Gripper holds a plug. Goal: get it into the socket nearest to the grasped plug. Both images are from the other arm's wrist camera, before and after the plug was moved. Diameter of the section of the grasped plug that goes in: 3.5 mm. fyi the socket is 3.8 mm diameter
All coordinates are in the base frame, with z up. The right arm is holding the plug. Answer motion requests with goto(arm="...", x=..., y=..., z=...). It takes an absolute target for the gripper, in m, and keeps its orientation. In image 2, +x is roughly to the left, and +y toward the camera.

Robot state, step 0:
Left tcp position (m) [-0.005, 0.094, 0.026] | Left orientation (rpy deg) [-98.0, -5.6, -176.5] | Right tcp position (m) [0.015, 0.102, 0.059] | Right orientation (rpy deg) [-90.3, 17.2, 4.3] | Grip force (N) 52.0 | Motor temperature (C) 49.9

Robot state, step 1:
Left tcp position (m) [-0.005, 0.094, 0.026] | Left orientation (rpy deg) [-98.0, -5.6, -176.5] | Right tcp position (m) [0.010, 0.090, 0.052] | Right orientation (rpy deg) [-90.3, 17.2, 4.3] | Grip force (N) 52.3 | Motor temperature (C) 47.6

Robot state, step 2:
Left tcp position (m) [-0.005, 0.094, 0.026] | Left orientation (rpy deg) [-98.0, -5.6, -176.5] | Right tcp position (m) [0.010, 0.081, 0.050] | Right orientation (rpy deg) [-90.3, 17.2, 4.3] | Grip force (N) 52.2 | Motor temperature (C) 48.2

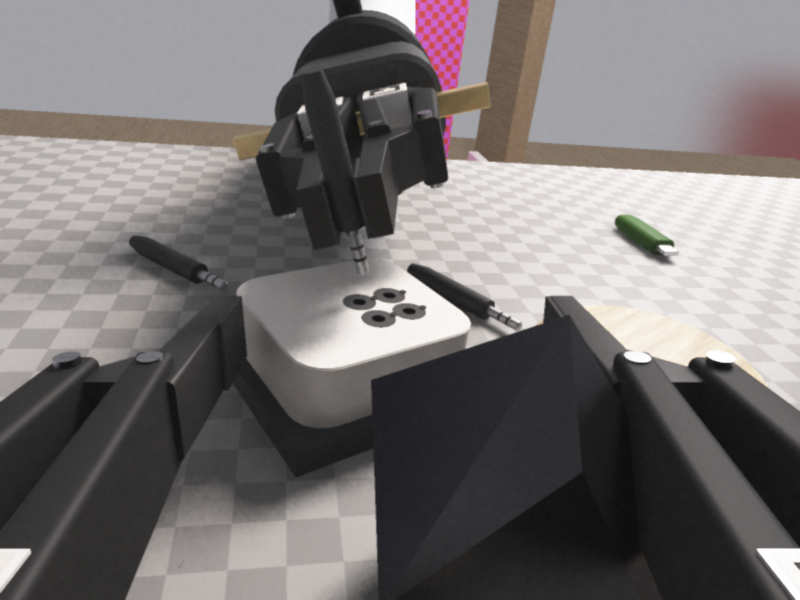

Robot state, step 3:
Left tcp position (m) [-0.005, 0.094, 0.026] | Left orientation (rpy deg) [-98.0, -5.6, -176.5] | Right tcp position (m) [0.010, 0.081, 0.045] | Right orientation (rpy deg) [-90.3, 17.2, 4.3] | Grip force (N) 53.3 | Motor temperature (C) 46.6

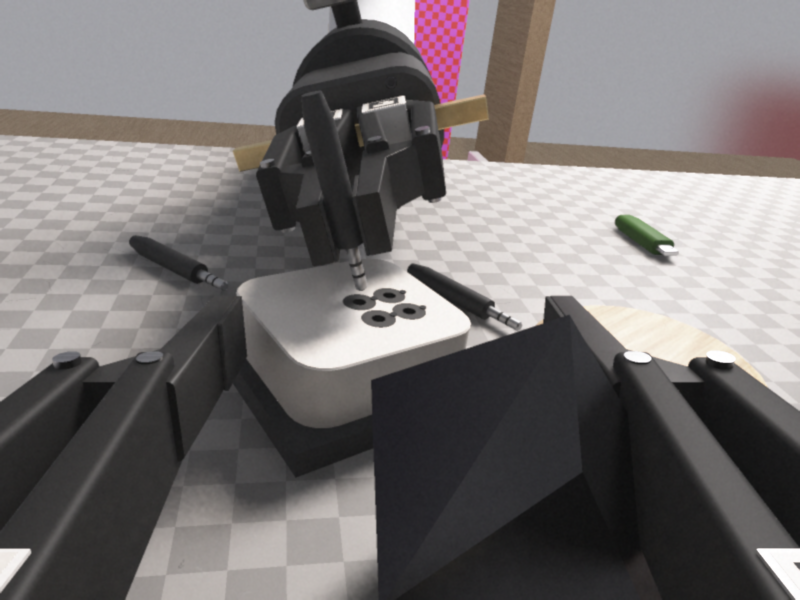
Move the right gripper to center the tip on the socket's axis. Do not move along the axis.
goto(arm="right", x=0.010, y=0.084, z=0.045)
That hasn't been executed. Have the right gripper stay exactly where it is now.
goto(arm="right", x=0.010, y=0.081, z=0.045)
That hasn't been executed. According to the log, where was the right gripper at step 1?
[0.010, 0.090, 0.052]
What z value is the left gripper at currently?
0.026
